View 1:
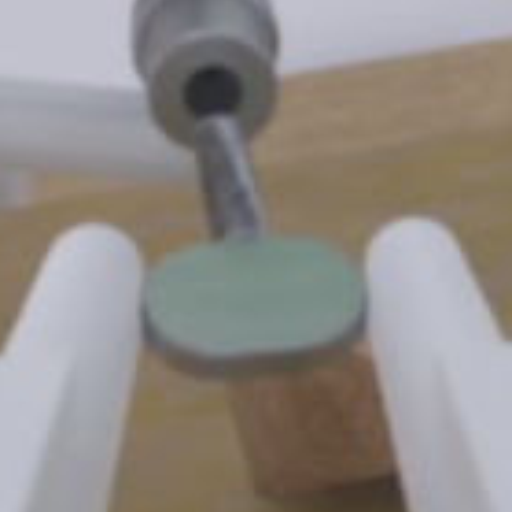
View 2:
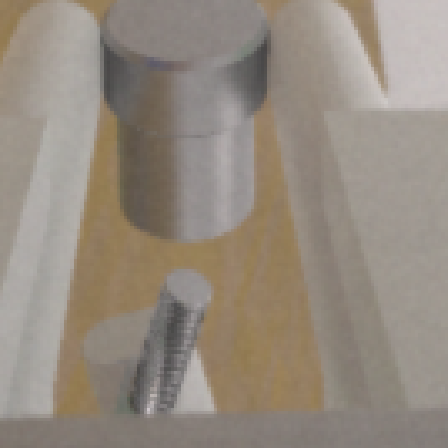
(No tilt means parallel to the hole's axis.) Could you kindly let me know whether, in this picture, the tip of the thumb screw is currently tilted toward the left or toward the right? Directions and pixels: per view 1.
The tip is tilted toward the left.

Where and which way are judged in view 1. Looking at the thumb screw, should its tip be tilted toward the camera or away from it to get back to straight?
away
